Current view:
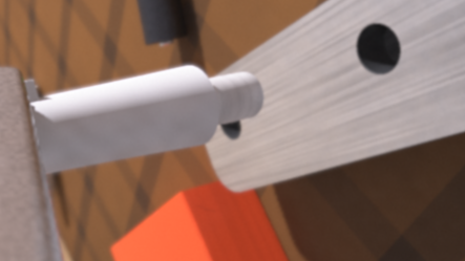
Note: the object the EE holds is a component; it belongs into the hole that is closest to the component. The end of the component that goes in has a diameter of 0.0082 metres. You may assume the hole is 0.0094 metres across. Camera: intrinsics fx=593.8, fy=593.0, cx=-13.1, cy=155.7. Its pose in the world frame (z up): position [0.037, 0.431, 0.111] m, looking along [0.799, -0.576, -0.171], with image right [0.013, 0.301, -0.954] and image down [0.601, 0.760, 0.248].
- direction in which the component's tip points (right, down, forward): [0.95, -0.19, 0.26]
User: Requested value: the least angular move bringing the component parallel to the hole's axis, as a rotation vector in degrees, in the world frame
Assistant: [1, 6, 0]
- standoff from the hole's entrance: 2.90 cm
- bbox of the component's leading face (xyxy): [232, 72, 263, 116]
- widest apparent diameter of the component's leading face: 44 px
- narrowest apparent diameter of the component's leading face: 31 px
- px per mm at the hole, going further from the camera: 4.5
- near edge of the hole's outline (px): (398, 43)
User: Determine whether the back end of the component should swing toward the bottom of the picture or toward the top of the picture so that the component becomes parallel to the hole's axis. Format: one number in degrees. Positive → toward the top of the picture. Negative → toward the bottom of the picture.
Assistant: -3
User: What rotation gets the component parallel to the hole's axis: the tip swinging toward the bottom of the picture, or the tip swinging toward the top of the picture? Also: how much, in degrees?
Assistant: up, 3 degrees
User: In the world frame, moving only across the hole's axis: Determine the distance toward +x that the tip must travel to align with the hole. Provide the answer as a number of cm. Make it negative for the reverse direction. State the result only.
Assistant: -0.04
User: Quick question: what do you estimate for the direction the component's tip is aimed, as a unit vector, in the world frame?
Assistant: [0.11, -0.01, -0.99]
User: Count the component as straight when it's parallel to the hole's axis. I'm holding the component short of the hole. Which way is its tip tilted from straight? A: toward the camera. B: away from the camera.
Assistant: B
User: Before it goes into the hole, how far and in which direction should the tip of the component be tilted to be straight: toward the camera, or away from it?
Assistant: 5° toward the camera
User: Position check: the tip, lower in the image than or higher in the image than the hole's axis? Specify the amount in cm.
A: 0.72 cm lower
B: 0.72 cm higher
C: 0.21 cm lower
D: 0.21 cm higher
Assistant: C
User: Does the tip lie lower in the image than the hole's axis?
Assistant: yes
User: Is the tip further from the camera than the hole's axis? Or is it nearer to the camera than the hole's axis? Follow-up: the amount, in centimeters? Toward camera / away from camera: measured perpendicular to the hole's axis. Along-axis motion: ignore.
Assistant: nearer, 0.11 cm
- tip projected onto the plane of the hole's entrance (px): (385, 58)
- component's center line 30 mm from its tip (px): (95, 125)
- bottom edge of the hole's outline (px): (383, 73)
